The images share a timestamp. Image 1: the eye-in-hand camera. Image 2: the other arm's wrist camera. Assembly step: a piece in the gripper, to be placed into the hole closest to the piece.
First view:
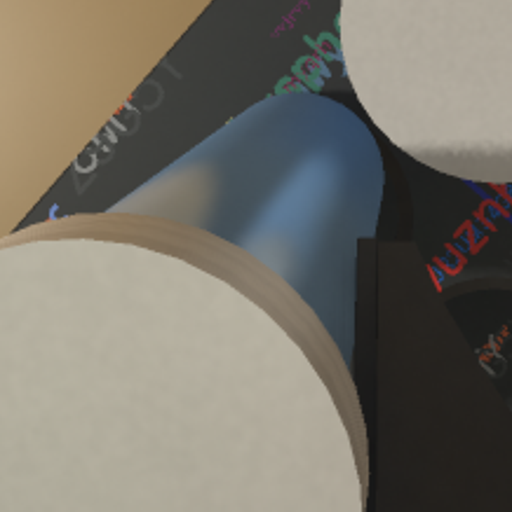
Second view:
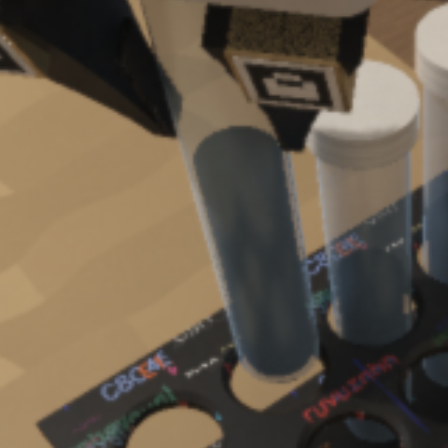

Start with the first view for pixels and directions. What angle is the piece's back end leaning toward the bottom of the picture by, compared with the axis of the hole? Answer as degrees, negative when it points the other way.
1

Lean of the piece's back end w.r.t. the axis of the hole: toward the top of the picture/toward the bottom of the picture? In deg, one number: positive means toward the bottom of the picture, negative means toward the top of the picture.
1

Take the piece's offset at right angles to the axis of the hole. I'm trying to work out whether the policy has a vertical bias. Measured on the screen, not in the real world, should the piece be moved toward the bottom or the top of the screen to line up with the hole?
Bottom
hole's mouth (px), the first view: (299, 217)
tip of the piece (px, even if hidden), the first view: (299, 176)
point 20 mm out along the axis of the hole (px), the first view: (286, 238)
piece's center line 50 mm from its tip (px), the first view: (259, 238)
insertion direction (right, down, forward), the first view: [0.10, -0.03, 0.99]
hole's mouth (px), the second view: (275, 368)
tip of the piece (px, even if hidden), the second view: (279, 352)
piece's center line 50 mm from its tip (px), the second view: (253, 229)
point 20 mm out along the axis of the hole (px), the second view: (266, 323)
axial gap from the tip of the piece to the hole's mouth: 0.04 cm
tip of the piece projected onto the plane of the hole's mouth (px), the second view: (279, 353)
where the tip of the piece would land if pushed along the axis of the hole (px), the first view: (299, 175)

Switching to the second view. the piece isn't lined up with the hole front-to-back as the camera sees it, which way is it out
back, away from the camera

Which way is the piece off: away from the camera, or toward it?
away
